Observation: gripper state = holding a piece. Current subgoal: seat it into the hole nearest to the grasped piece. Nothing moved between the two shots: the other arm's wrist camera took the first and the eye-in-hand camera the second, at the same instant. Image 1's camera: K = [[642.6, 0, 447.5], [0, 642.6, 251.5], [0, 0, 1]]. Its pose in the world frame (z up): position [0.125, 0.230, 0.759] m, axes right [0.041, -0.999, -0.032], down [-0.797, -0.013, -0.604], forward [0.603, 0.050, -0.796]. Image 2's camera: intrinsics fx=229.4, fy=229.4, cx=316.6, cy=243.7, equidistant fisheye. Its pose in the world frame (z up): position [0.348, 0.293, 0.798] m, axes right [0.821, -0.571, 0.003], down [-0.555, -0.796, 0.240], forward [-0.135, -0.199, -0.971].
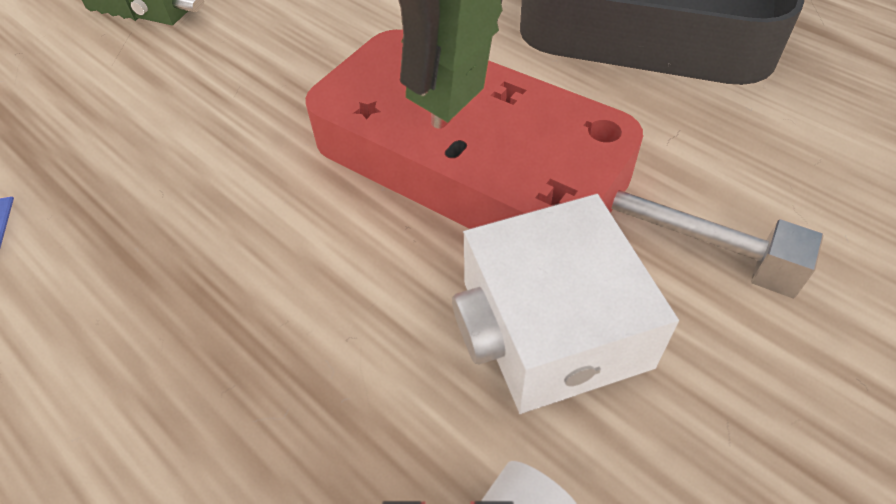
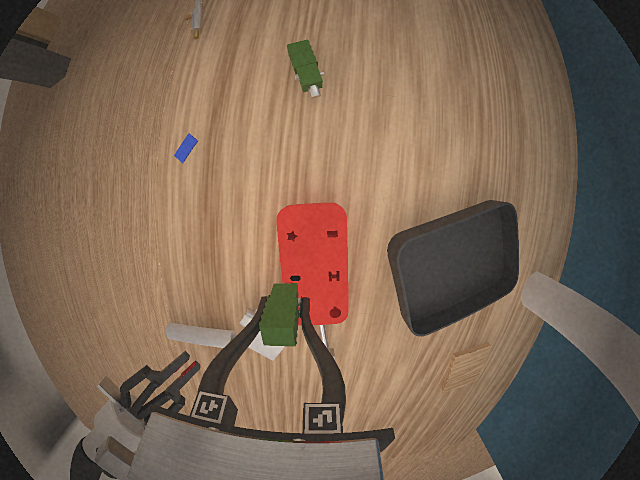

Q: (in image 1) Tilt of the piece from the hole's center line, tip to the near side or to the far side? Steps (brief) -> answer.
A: Tip at (442, 119)
30 mm back along its center line: (450, 43)
If it were straight, that would be at (438, 38)
The difference has a component of 5.3 px to the near side
At about 2.11 px/mm, that's 5.3 / 2.11 = 2.5 mm
Its rear end leans asin(2.5 / 30) = 5° that way, so its tip points to the far side
Answer: Far side
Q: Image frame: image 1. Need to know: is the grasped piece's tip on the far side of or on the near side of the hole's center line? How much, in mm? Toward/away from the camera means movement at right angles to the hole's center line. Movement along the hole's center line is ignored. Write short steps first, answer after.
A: Image 1: tip at (442, 119), hole at (455, 149)
Image 2: tip at (287, 284), hole at (295, 278)
Let g be the gap along the axis, d the offset away from image 1's camera, and s the offset to the right in image 1
s ≈ -4.0 mm
In image 1 it looks 9.6 mm out along the axis: 0.72 g + 0.69 d + 0.01 s = 9.6
In image 2 it looks 6.3 mm out along the axis: 0.39 g - 0.73 d + 0.57 s = 6.3
Solving: g = 16.3 mm, d = -3.0 mm
Answer: 3.0 mm to the near side
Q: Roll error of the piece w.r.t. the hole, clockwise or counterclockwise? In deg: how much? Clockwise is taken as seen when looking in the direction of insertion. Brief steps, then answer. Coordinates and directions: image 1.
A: Across its tip, its midline runs from (436, 115) to (448, 123)
Matched to the hole, that would run from (436, 115) to (448, 122)
So it's rolled about 2° clockwise
Answer: 2° clockwise
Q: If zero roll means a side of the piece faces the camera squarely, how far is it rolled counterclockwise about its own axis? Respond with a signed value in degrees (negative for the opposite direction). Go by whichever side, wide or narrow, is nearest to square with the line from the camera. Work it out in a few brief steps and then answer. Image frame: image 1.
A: Across its tip, its midline runs from (436, 115) to (448, 123)
Square to the camera, that would run from (434, 118) to (450, 120)
So it's rolled about 32° clockwise
Answer: -32
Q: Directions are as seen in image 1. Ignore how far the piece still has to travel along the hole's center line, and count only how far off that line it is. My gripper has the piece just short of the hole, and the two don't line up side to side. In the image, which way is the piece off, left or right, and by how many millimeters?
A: Left, 4.0 mm
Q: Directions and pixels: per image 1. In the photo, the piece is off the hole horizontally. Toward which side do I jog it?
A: The right side
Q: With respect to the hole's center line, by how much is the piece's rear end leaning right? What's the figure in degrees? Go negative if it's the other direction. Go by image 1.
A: 6
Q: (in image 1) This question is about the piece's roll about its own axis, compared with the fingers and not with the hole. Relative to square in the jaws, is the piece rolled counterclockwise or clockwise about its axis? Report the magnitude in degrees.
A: 1° counterclockwise
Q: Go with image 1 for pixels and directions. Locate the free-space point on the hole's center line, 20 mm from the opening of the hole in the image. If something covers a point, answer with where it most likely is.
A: (454, 103)
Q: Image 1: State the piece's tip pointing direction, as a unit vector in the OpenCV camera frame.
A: [-0.08, 0.54, 0.84]
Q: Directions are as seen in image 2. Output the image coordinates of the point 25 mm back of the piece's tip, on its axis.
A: (284, 301)
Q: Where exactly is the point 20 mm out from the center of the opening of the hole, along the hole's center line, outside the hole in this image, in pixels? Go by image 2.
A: (293, 287)
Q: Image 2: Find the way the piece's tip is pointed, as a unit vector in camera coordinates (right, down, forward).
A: [-0.01, -0.37, 0.93]
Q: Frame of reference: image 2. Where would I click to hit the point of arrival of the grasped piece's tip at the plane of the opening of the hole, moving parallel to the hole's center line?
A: (289, 277)
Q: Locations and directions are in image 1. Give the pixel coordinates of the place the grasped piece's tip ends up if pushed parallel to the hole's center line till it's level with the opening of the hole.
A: (444, 156)
